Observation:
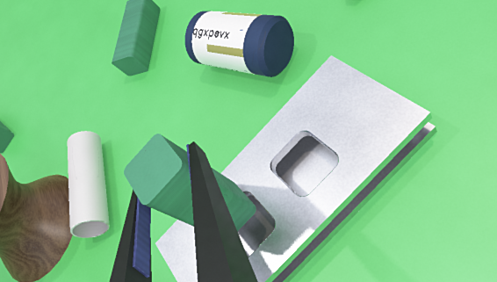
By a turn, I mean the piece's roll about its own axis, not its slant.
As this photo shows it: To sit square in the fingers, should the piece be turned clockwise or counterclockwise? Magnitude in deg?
13.0 degrees clockwise
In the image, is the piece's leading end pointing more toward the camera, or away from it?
away
